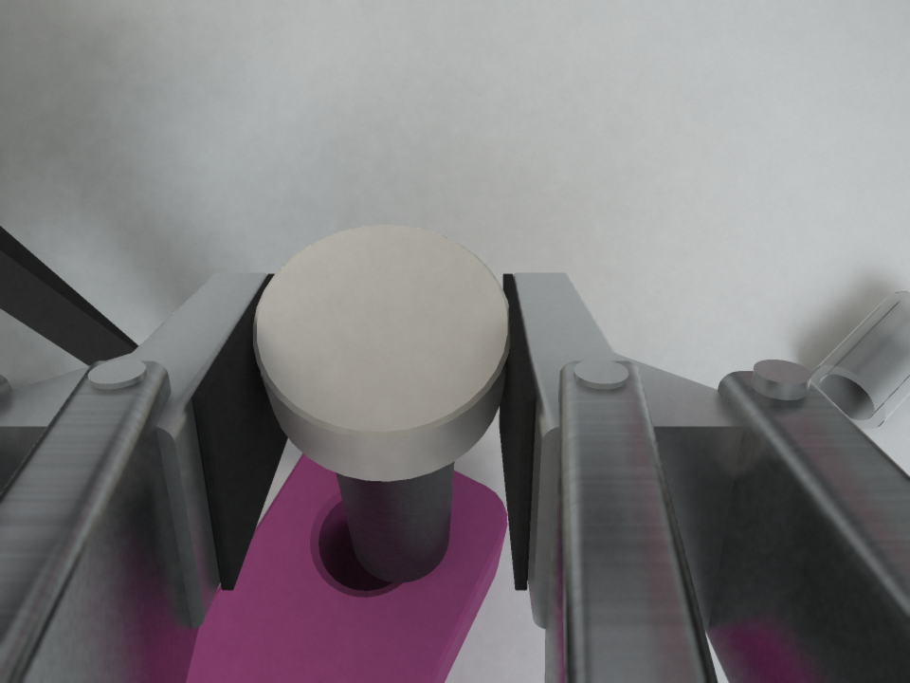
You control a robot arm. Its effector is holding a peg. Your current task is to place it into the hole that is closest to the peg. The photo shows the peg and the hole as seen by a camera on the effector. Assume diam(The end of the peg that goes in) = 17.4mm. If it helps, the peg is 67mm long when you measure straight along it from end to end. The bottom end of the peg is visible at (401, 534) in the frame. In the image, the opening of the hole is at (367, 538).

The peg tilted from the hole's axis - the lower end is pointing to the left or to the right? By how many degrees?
2° left
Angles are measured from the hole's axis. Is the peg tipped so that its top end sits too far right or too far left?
right
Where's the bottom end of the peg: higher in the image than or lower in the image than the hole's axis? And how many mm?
0 mm
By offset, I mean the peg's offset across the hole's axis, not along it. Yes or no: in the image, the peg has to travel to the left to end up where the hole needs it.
Yes
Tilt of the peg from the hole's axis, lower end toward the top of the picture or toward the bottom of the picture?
Down
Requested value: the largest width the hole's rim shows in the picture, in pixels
102
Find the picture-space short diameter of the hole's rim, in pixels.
97
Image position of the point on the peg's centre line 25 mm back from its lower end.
(396, 477)
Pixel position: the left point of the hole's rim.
(317, 538)
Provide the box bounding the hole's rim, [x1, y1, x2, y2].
[317, 489, 417, 589]
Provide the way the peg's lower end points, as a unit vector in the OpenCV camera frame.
[-0.03, 0.55, 0.84]
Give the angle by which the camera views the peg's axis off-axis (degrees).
20
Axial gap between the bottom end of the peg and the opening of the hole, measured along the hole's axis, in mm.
Can't tell exactly from nearly end-on: probably 0 to 15 mm. A side view would settle it.
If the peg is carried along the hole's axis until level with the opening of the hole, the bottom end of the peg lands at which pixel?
(401, 535)
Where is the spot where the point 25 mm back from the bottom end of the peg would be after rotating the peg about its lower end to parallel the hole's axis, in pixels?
(391, 493)
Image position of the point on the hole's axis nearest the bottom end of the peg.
(366, 536)
